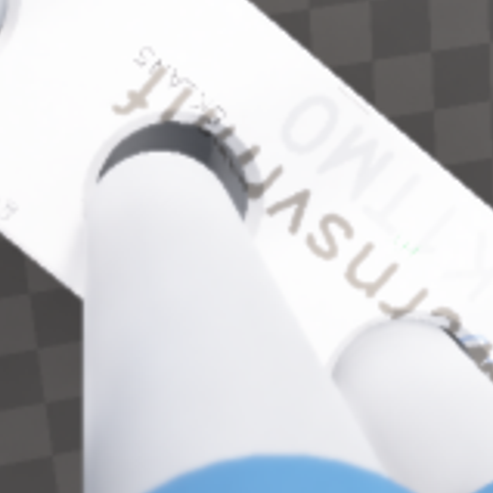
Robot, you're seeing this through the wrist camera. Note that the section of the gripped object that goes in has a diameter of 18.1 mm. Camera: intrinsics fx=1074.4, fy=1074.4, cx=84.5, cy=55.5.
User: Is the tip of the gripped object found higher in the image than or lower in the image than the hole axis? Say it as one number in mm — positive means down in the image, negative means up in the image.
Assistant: 2
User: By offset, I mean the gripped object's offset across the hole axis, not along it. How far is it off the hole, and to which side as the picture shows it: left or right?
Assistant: 2 mm to the left
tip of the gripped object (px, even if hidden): (158, 223)
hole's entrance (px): (172, 200)
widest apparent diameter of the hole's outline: 155 px
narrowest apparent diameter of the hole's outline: 151 px
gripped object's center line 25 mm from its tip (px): (175, 289)
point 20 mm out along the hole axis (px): (188, 244)
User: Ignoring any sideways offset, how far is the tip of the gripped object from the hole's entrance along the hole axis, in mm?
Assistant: Hard to tell from nearly end-on: probably 0 to 7 mm. A look from the side would settle it.
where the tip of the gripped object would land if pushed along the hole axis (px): (155, 213)
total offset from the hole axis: 3 mm
